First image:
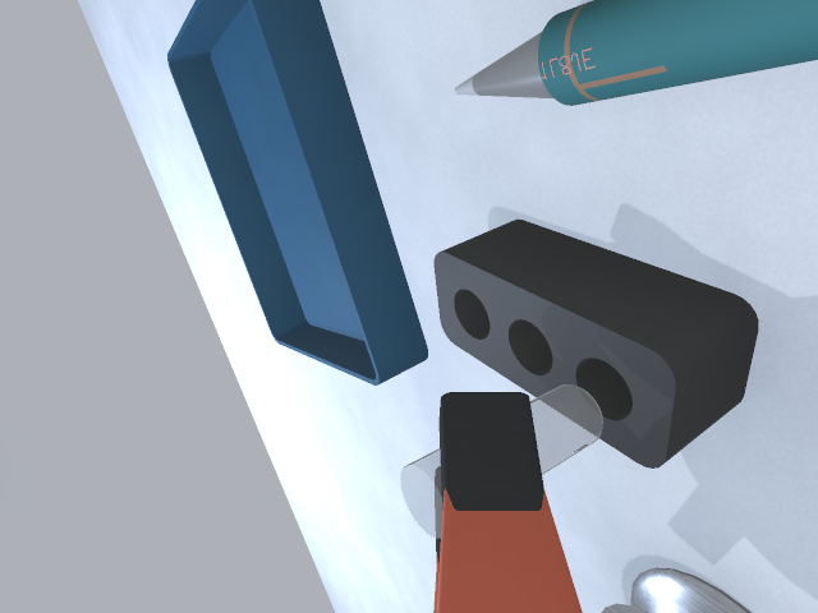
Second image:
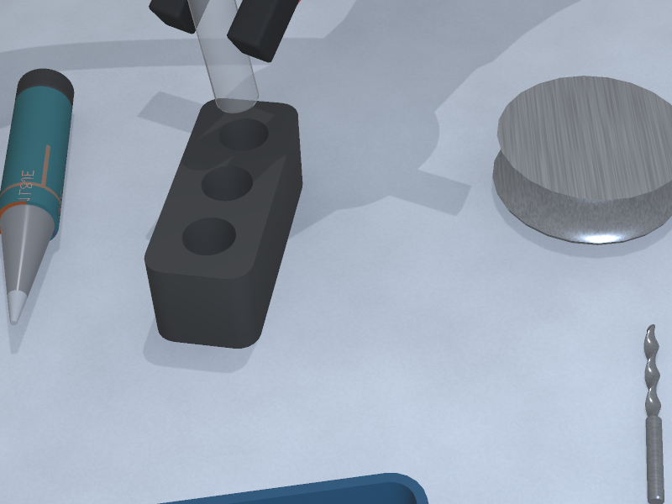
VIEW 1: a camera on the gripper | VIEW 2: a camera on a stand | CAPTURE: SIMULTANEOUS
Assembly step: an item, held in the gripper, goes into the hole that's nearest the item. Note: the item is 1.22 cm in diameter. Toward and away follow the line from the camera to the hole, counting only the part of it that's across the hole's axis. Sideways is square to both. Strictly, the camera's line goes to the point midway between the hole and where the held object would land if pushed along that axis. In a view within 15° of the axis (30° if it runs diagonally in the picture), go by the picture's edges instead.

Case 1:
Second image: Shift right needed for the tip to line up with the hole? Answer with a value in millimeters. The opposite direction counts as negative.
0.5
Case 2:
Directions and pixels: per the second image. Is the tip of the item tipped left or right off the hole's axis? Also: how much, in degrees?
7° right
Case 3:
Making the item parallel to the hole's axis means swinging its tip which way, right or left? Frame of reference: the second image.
left
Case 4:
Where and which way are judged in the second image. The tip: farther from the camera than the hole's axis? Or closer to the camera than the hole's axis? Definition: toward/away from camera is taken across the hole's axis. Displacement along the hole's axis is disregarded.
farther
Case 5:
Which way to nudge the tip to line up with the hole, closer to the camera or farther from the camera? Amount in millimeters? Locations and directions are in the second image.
2.5 mm closer
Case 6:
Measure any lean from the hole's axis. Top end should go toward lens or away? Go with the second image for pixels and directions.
toward
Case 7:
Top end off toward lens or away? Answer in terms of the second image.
away
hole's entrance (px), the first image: [602, 389]
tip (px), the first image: [578, 412]
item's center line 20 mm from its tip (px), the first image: [505, 454]
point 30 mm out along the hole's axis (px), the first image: [492, 462]
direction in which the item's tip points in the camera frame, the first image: [0.80, -0.27, 0.54]
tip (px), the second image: [238, 101]
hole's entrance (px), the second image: [243, 134]
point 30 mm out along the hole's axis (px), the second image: [234, 47]
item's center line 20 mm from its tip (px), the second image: [222, 40]
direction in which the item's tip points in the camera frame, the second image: [0.17, 0.74, 0.65]
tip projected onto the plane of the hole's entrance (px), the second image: [241, 128]
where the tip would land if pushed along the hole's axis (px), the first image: [612, 389]
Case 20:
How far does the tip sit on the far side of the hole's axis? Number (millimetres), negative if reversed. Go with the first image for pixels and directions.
-2.4
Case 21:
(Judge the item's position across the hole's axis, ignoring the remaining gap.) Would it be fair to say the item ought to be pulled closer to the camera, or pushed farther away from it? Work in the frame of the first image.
pushed
